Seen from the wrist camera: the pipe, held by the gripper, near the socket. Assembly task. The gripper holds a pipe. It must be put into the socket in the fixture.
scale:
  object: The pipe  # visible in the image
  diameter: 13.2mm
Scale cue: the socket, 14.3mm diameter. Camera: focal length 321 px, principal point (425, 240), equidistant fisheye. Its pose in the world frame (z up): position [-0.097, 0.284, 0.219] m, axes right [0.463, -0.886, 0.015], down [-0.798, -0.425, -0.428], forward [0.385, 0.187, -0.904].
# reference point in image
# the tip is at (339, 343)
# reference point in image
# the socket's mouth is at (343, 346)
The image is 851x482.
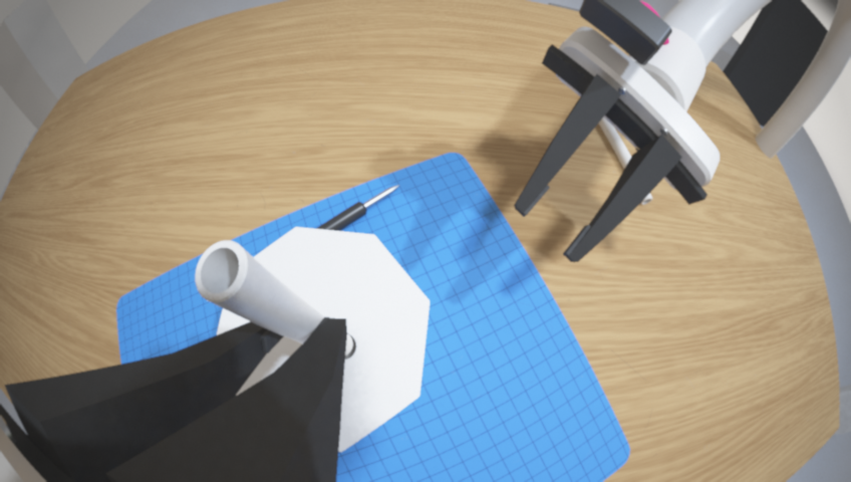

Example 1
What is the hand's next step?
It's lined up and straight, so slide it straight in.
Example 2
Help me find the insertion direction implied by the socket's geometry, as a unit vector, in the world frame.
[0.00, 0.00, -1.00]
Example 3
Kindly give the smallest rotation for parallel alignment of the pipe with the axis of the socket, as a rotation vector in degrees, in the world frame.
[0, 0, 0]
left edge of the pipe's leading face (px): (327, 343)
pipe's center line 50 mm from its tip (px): (306, 325)
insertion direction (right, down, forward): [-0.01, 0.43, 0.90]
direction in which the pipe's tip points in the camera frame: [-0.02, 0.43, 0.90]
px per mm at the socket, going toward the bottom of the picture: 1.9
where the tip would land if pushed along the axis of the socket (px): (342, 345)
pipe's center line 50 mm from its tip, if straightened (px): (306, 325)
